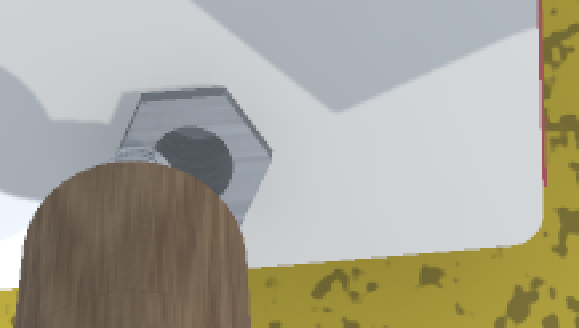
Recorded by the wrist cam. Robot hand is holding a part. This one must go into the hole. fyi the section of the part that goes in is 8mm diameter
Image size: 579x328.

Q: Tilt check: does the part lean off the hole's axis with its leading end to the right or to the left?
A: left

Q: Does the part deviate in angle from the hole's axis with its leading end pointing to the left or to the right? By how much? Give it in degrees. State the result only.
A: left, 2.6°

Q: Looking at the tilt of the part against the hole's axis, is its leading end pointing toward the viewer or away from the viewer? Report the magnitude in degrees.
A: toward, 2.1°

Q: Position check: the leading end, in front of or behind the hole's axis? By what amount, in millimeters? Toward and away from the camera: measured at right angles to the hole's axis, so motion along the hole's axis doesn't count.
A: behind, 1 mm

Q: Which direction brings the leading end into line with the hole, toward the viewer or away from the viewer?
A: toward

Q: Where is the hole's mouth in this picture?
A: (191, 166)

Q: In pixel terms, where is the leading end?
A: (138, 178)

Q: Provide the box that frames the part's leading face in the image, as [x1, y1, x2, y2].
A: [101, 145, 174, 212]

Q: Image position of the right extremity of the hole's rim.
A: (232, 172)

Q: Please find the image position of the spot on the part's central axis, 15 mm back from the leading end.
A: (136, 242)

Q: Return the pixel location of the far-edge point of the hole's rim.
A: (186, 205)

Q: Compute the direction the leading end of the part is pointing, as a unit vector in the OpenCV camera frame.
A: [-0.06, -0.59, 0.80]

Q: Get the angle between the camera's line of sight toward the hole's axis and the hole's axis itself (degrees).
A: 21.8°

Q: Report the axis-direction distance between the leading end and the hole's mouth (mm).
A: 3 mm

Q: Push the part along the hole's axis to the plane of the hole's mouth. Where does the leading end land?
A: (139, 168)
